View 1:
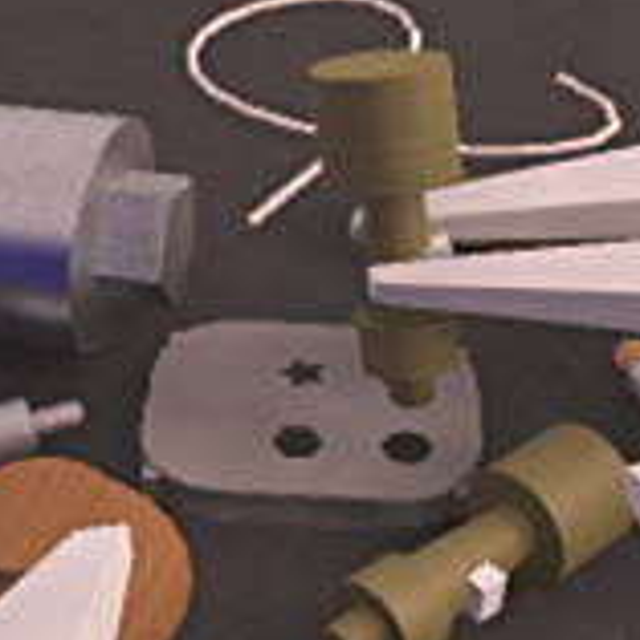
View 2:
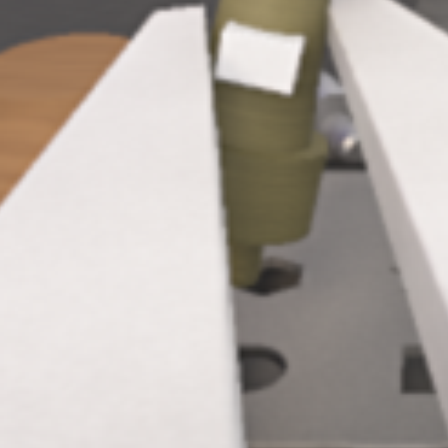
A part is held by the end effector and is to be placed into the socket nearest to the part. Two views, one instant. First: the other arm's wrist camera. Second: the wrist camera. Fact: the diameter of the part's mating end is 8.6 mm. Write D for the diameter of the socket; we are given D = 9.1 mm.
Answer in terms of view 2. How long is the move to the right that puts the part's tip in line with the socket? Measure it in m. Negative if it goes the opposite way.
0.0014
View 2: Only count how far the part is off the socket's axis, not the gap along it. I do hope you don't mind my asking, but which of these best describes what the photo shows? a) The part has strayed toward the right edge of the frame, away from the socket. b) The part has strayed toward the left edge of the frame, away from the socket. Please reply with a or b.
b
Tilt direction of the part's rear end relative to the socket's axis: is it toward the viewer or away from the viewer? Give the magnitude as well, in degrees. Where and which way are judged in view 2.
away, 6°
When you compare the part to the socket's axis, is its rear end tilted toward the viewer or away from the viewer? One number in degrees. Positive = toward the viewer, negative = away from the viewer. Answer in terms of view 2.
-6
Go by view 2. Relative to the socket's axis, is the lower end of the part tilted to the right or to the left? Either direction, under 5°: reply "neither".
left
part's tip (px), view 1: [413, 399]
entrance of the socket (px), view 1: [407, 447]
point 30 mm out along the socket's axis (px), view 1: [418, 324]
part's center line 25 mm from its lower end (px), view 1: [401, 273]
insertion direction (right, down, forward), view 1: [-0.01, 0.68, 0.73]
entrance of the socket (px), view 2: [245, 368]
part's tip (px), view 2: [221, 272]
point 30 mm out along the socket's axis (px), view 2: [217, 143]
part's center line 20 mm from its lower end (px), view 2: [253, 110]
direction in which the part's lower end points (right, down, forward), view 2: [-0.17, 0.94, 0.28]
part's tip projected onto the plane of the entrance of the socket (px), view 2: [233, 368]
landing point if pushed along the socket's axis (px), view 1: [407, 452]
